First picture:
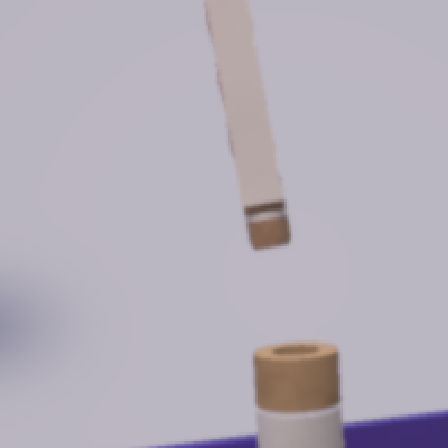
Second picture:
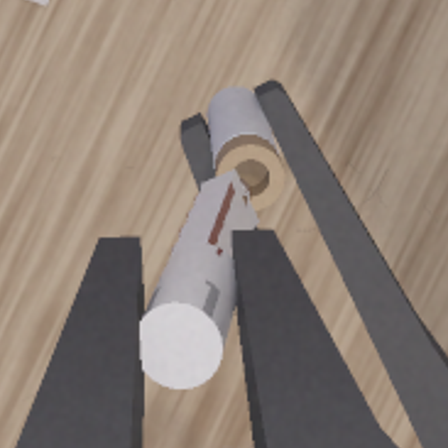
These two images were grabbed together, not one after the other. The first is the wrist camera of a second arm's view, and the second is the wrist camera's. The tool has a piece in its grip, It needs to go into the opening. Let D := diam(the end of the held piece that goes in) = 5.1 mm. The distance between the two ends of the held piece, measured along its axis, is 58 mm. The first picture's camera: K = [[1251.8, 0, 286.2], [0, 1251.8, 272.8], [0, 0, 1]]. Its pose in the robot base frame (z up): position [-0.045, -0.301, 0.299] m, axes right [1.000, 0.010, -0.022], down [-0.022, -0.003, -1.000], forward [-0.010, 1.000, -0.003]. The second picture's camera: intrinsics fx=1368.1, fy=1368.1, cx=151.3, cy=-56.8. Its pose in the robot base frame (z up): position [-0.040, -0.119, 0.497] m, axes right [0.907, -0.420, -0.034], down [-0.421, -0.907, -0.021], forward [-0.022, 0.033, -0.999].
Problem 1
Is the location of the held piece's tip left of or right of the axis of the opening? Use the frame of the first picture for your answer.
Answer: Left
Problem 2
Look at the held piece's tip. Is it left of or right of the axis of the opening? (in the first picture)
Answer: Left
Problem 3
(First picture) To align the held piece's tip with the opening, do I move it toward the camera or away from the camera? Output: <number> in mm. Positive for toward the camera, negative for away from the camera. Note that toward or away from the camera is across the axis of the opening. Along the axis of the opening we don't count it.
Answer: +3
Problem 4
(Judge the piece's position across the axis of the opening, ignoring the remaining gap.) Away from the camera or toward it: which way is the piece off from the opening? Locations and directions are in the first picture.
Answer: away
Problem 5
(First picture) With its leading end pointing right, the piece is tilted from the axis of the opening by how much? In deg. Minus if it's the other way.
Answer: +7
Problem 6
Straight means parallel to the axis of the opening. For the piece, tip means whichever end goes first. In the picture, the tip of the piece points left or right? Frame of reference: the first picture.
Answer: right
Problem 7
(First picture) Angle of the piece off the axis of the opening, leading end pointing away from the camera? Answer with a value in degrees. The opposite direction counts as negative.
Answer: -5
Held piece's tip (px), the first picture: [272, 247]
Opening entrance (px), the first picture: [295, 350]
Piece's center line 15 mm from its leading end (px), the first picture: [249, 125]
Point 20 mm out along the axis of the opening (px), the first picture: [286, 184]
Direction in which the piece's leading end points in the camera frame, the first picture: [0.18, 0.98, 0.05]
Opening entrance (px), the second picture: [250, 178]
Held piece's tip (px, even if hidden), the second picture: [234, 191]
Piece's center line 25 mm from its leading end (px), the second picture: [214, 245]
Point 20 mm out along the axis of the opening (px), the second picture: [260, 219]
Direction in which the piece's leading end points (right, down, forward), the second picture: [0.16, -0.09, 0.98]
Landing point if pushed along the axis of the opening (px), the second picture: [229, 167]
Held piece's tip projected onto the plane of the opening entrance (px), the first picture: [277, 346]
